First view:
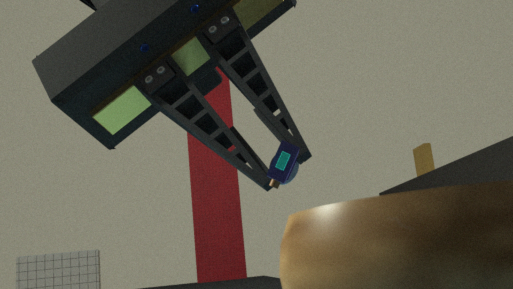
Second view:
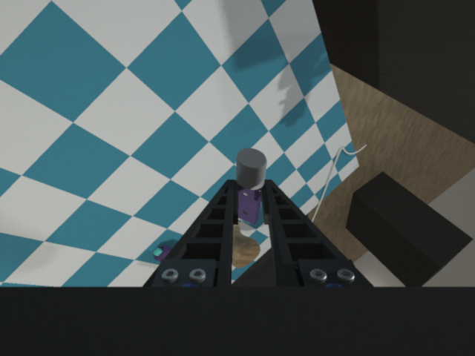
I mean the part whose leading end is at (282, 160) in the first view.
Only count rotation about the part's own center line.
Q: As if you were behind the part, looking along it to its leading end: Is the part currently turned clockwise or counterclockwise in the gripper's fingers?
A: Clockwise
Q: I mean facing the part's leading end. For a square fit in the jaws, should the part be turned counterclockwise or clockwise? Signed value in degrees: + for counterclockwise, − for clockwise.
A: -27
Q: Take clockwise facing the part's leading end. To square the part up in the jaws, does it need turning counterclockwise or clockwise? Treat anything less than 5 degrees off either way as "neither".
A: Clockwise
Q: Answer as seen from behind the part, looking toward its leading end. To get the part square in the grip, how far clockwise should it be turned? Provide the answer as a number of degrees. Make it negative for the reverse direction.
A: -27
